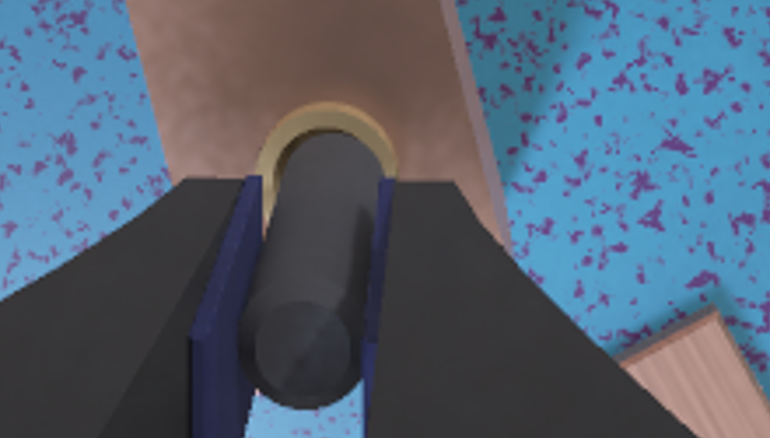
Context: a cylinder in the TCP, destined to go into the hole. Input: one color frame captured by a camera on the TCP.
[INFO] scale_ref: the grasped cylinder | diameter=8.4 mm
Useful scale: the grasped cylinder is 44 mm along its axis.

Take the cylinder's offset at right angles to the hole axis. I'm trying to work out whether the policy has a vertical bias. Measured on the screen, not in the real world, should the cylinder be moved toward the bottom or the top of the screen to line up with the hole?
Bottom
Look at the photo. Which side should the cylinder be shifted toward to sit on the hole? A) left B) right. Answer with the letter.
A
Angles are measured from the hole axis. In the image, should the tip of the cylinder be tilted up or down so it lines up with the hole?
down
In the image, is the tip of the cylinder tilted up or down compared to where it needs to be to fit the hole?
up
